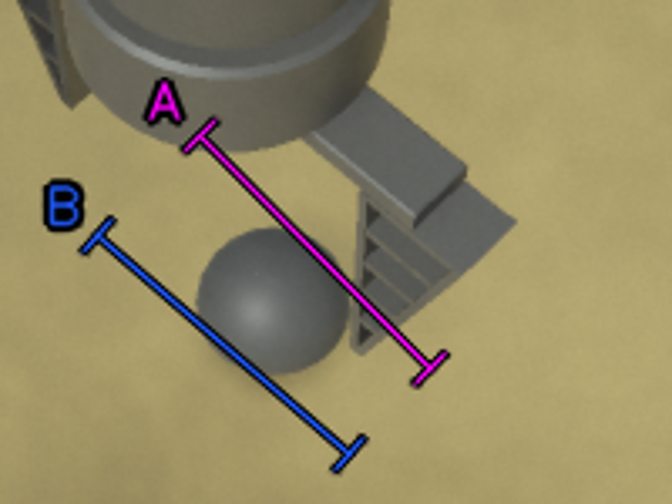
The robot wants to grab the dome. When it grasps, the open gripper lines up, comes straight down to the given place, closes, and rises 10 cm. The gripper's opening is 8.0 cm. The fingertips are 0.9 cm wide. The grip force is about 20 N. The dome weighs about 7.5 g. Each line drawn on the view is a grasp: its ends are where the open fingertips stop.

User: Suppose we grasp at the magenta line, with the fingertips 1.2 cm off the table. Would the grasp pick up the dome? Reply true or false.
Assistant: false
